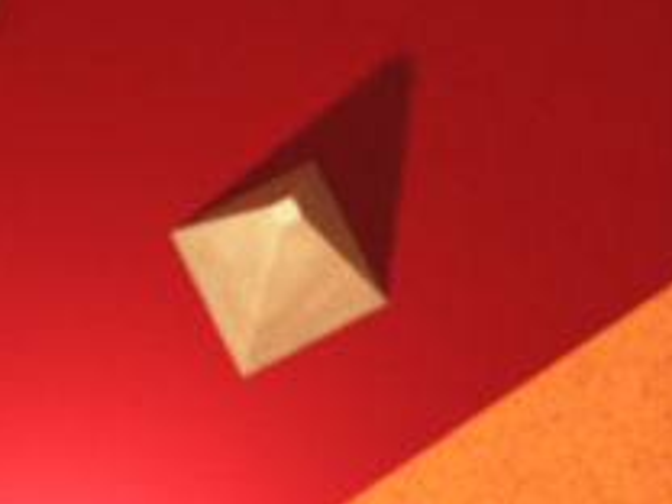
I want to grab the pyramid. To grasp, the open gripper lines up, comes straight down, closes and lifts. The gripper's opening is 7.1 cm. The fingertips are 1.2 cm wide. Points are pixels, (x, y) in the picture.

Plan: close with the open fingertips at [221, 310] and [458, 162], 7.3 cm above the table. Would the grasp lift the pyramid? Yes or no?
Yes
